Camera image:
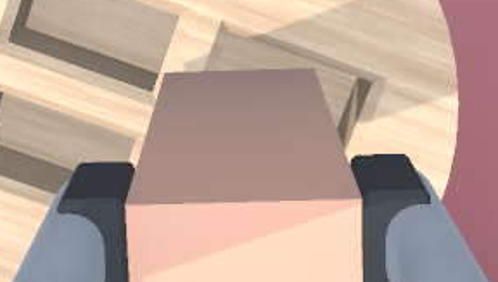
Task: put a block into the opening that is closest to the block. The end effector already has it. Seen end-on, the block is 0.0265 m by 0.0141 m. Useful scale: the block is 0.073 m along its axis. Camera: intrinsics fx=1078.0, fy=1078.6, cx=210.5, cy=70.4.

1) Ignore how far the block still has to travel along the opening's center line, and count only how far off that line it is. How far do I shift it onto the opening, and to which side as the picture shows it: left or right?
8 mm to the right
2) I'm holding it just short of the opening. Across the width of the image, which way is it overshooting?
To the left.
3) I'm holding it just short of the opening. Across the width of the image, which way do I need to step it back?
To the right.
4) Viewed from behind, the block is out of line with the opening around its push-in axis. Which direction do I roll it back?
Clockwise
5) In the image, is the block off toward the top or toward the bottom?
Bottom
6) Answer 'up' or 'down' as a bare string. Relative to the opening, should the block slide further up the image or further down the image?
up
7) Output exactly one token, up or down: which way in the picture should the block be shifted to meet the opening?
up
